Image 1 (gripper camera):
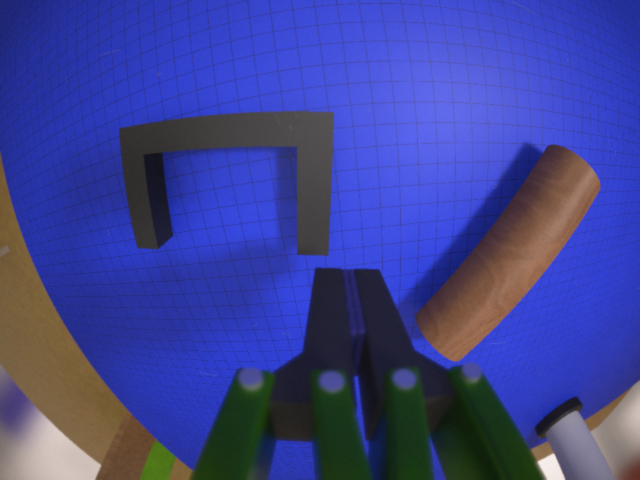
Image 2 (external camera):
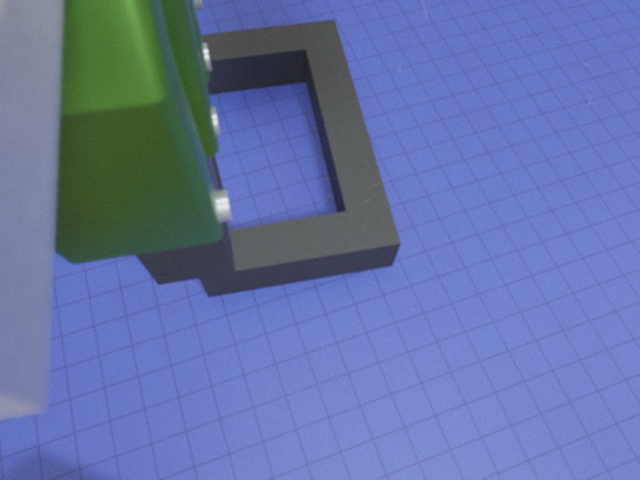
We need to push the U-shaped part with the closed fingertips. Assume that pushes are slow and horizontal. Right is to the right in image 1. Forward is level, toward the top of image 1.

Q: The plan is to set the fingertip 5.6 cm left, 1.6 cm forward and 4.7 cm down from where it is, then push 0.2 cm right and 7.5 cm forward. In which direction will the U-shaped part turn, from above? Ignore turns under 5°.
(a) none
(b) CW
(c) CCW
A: a
